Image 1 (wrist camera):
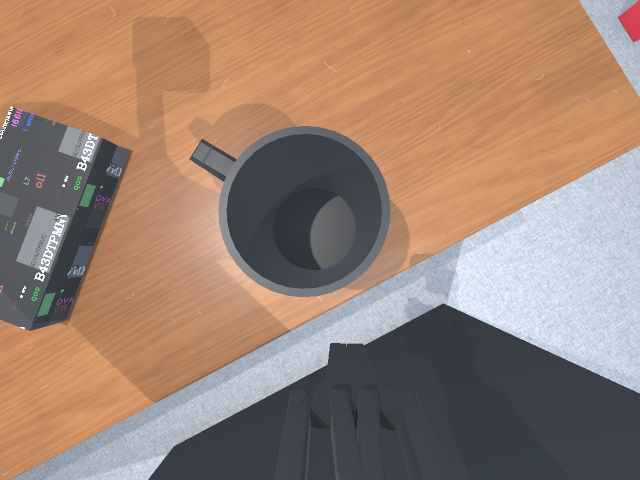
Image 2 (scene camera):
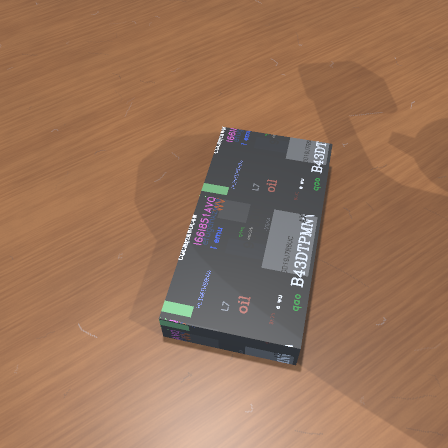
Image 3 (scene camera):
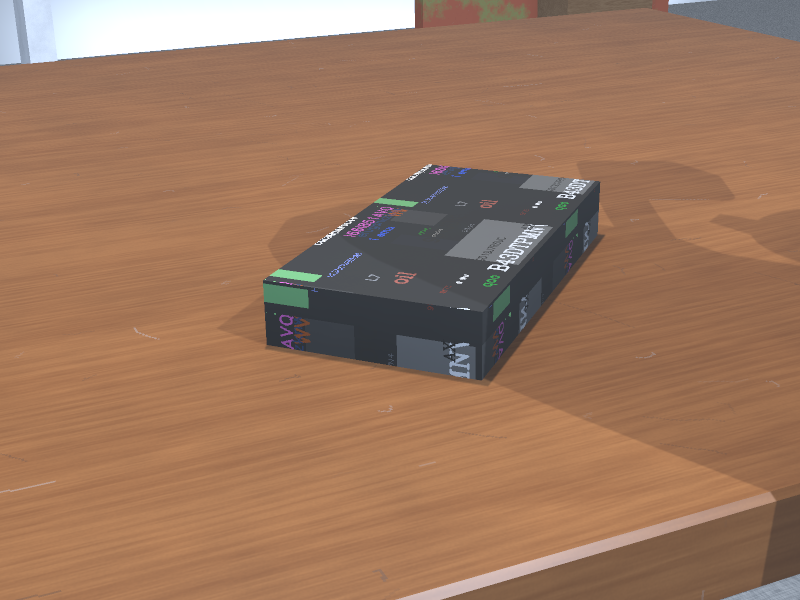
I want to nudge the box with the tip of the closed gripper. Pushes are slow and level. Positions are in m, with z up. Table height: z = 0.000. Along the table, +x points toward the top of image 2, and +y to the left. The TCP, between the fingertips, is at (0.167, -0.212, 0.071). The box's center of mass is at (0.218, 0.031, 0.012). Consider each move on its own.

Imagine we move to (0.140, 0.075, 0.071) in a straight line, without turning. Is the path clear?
Yes.

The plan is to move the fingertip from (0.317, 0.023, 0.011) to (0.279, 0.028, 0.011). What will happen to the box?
It slides along with almost no turn.

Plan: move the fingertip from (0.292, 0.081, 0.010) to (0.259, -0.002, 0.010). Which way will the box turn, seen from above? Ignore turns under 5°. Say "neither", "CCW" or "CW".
CW

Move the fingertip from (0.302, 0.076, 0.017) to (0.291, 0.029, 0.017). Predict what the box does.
It slides, and turns clockwise by about 20° (seen from above).

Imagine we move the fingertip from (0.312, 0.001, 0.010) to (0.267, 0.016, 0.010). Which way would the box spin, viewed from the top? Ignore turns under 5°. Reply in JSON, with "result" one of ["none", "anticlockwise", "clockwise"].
{"result": "none"}

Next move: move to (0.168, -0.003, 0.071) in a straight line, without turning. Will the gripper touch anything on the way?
No

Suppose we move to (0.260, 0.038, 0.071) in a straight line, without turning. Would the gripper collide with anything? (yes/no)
no

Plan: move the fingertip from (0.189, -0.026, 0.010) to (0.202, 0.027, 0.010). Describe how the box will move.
It slides, and turns clockwise by about 25° (seen from above).

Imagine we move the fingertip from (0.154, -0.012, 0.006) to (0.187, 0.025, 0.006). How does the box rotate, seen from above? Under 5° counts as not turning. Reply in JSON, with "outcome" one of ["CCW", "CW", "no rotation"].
{"outcome": "CW"}

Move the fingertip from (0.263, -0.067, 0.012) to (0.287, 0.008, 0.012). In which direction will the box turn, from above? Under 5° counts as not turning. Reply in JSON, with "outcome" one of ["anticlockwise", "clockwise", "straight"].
{"outcome": "anticlockwise"}

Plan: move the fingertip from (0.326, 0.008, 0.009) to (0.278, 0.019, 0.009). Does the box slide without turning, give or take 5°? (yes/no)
yes
